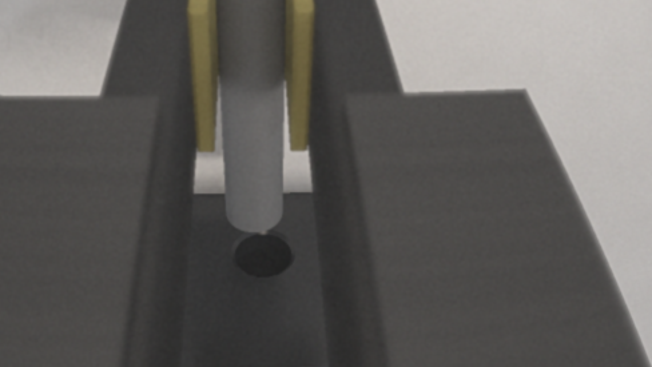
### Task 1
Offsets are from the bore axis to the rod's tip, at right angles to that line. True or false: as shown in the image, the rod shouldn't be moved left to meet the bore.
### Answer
True

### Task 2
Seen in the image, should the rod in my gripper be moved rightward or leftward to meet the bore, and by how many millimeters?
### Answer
Rightward, 1.6 mm

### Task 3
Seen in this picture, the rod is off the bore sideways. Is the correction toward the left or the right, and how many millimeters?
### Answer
Toward the right, 1.6 mm

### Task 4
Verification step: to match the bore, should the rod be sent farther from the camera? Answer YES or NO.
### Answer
NO
